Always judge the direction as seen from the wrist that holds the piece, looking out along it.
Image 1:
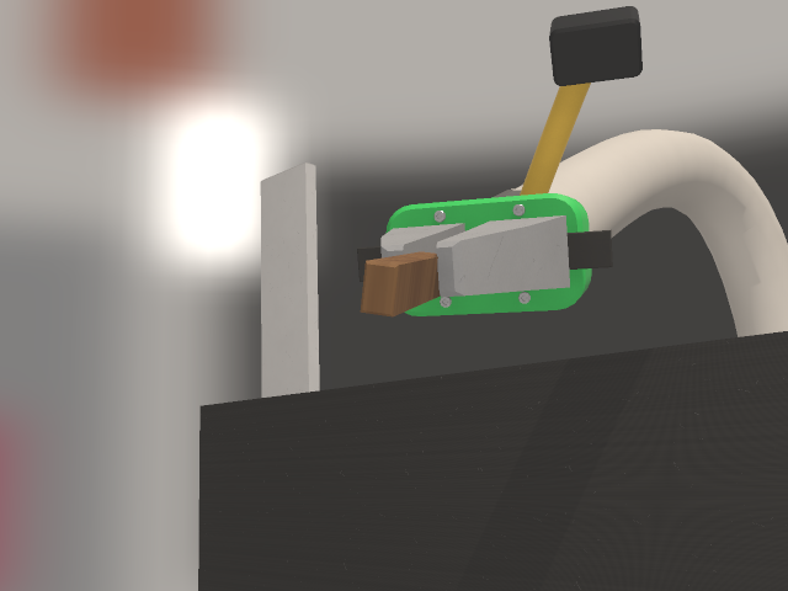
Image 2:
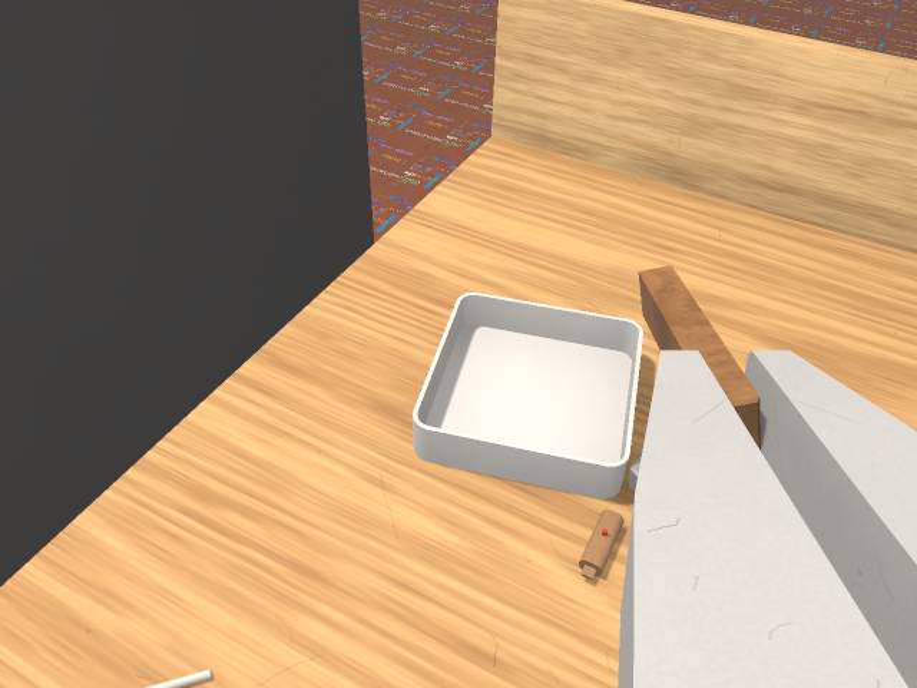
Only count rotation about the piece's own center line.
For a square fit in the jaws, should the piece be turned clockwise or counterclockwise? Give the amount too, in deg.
clockwise, 11°
